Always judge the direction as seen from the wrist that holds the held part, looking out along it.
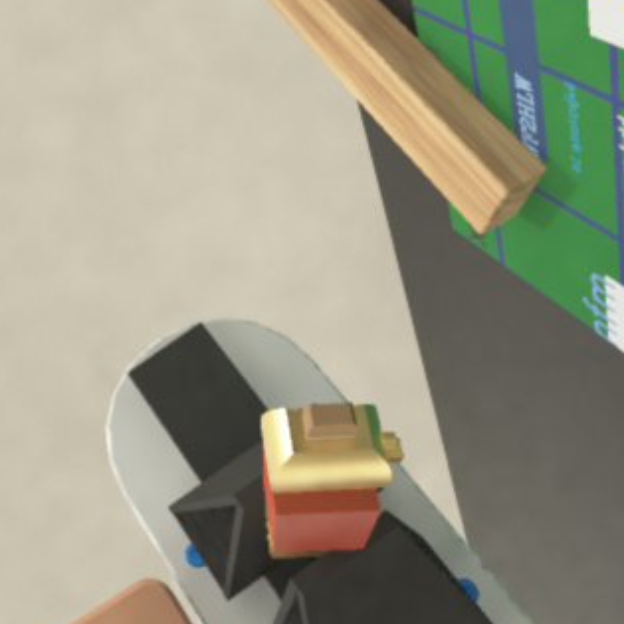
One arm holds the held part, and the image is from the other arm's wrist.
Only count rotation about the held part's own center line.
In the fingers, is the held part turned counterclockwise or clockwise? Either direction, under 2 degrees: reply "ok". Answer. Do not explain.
counterclockwise
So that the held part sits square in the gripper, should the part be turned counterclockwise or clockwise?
clockwise
